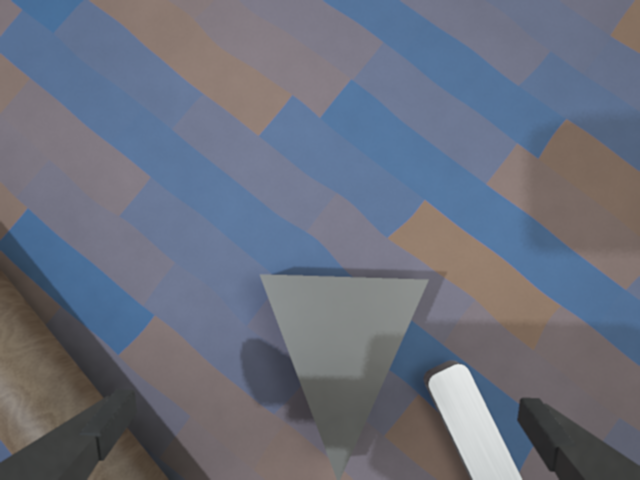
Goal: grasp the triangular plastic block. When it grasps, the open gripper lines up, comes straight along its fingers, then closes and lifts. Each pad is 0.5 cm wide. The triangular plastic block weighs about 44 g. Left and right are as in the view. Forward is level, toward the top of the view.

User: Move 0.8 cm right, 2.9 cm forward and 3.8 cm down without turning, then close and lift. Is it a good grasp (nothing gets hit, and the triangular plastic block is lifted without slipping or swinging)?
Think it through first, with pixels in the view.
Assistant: Open fingertips: (207, 293) and (491, 297)
Their height above the table: 1.8 cm
Way in: clear.
The fingers overlap it by 0.6 cm from their tips.
Width at the pads: 5.7 cm
Once gripped, the pads press on it about 25° from head-on.
Weight: about 44 g
Center of mass: (341, 339)
The pads can hold that.
Answer: Yes
